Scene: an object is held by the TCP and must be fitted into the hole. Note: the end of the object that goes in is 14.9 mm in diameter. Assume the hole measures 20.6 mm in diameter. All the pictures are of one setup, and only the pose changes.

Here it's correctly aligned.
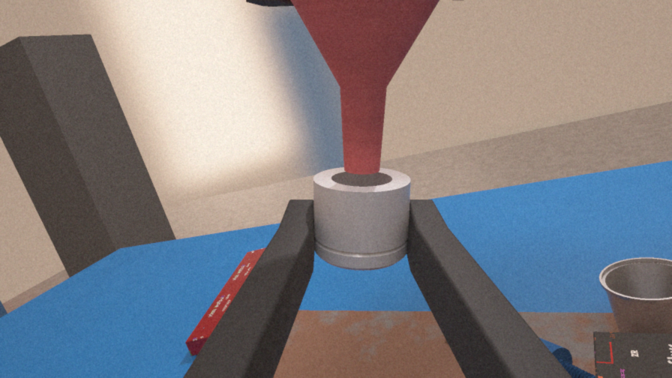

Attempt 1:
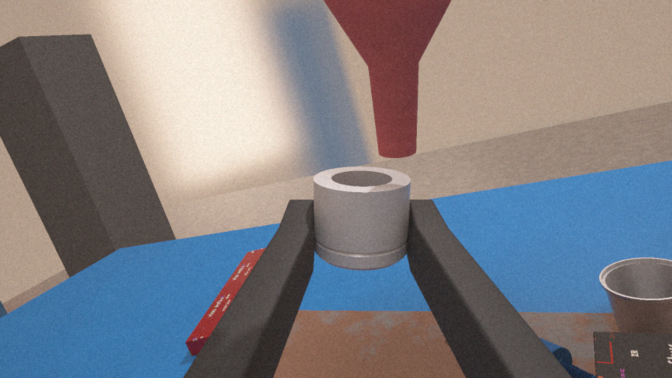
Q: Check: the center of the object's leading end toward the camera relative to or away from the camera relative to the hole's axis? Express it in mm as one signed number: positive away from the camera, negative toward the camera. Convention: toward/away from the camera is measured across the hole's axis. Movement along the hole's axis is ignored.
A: -4.7
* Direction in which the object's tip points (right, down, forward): [0.10, 0.92, 0.37]

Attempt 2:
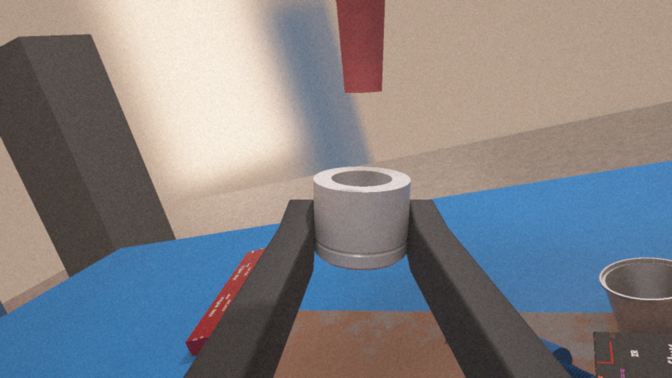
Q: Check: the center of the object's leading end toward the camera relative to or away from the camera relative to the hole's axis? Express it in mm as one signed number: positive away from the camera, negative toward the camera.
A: 0.4
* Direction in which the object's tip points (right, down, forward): [0.05, 0.96, 0.26]

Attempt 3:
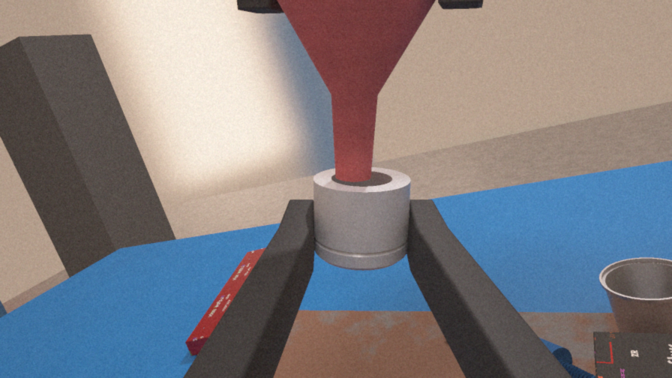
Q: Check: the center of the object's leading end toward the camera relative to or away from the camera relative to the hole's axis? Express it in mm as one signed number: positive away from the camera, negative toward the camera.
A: -0.2
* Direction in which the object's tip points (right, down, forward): [0.00, 0.96, 0.29]

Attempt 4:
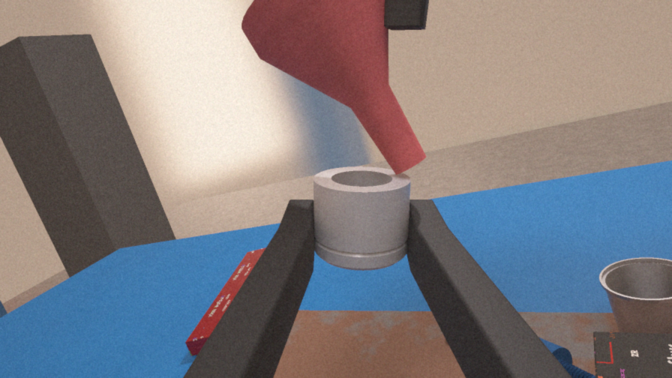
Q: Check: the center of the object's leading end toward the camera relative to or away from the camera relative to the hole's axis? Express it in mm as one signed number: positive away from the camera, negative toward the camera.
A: 4.5
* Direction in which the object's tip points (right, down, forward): [0.52, 0.85, 0.08]

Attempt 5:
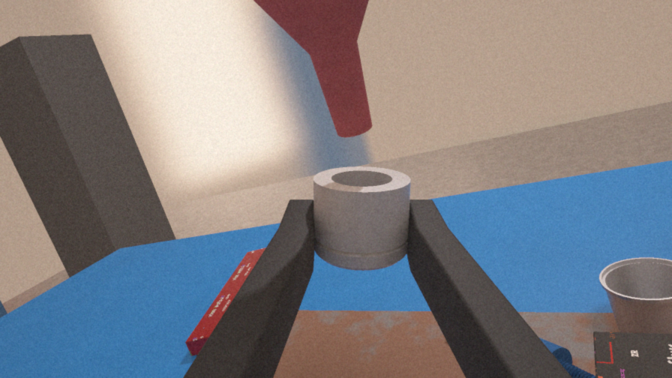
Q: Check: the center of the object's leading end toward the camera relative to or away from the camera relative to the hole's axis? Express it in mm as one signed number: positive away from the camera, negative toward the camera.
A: 1.3
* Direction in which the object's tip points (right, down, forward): [0.26, 0.85, 0.47]
